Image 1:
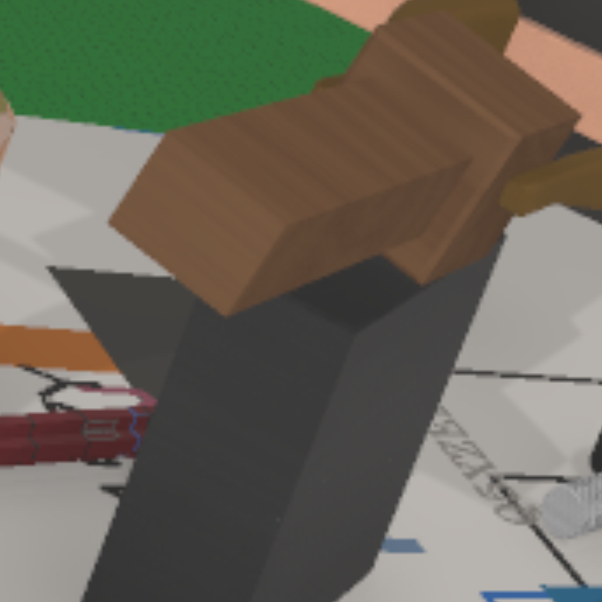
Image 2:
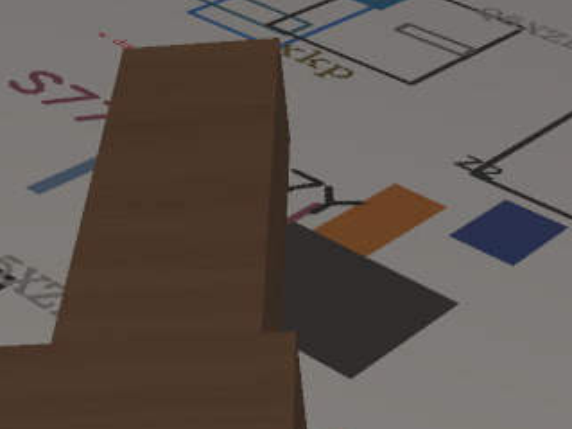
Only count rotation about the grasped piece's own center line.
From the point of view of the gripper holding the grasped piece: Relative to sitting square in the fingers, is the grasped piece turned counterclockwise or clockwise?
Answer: counterclockwise

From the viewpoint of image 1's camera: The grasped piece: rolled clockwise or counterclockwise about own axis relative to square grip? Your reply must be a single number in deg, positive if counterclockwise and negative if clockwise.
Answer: -11

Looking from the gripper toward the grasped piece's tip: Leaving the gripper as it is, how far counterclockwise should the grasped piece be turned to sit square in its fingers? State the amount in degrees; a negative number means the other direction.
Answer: -11
